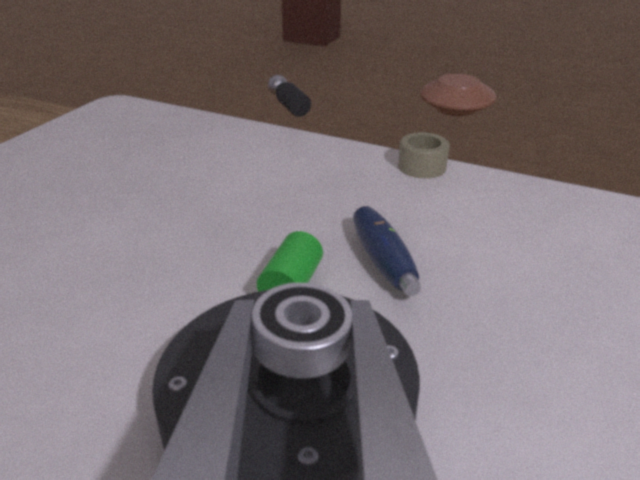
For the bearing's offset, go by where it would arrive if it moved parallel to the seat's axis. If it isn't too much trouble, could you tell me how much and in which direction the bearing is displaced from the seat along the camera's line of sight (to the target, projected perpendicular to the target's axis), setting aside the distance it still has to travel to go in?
3 mm toward the camera
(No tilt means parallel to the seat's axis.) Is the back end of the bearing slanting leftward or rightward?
It slants rightward.
